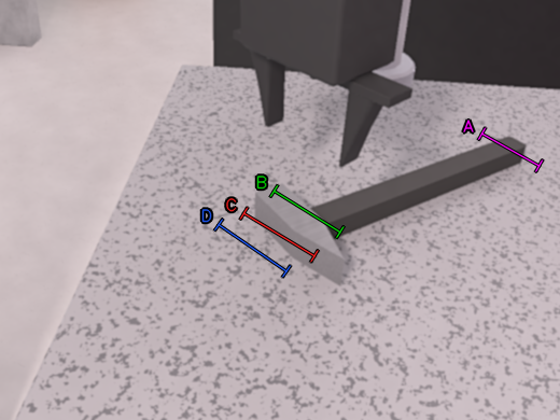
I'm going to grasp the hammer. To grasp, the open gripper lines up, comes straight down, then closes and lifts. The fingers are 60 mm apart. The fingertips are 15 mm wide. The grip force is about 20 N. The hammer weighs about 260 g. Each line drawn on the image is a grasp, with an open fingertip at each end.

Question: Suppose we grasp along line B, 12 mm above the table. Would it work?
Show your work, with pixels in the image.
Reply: Open fingertips: (274, 191) and (340, 232)
Way in: clear.
The fingers overlap it by 9 mm from their tips.
Width at the pads: 48 mm
Once gripped, the pads press on it about 10° from head-on.
Weight: about 260 g
Center of mass: (317, 220), 10 mm horizontally from the middle of where it's gripped
The pads can hold that.
Answer: Yes
